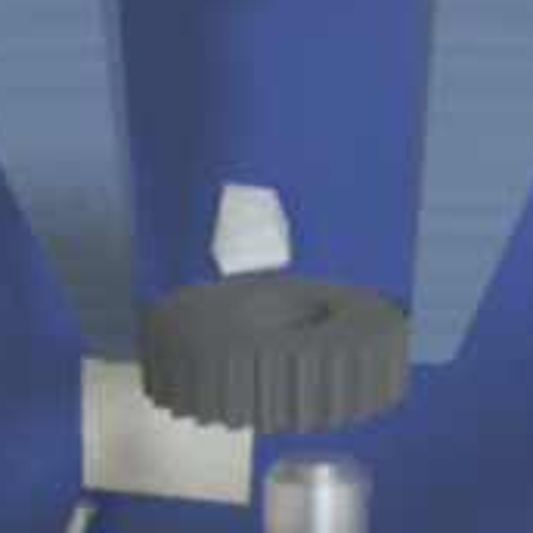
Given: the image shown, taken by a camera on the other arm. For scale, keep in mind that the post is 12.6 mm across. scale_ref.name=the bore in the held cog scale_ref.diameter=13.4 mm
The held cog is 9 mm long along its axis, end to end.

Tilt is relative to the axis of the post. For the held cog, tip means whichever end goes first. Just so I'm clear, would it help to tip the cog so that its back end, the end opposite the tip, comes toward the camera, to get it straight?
No
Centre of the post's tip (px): [316, 458]
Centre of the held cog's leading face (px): [274, 380]
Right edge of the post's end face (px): [353, 458]
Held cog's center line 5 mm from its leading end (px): [274, 339]
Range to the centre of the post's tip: 12.8 cm
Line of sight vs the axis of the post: 78°
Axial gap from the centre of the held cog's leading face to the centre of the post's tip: 9 mm
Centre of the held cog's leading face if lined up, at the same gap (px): [317, 379]
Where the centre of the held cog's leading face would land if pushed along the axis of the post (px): [274, 458]
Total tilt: 14°
